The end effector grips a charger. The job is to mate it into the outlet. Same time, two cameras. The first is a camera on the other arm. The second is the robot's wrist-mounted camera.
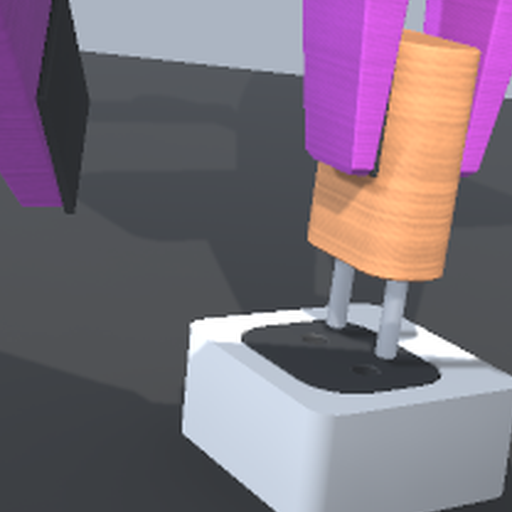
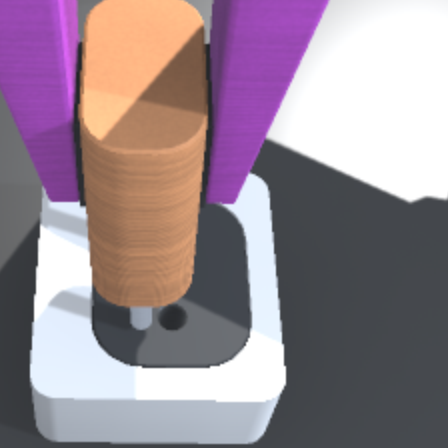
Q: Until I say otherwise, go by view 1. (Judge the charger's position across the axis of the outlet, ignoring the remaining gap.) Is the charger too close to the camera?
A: No.
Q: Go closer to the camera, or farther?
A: Closer.
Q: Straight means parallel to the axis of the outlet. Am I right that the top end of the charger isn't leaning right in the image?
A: No
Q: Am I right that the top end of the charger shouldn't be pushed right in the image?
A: Yes
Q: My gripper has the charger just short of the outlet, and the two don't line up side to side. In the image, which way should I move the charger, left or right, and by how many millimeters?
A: Left, 3.9 mm
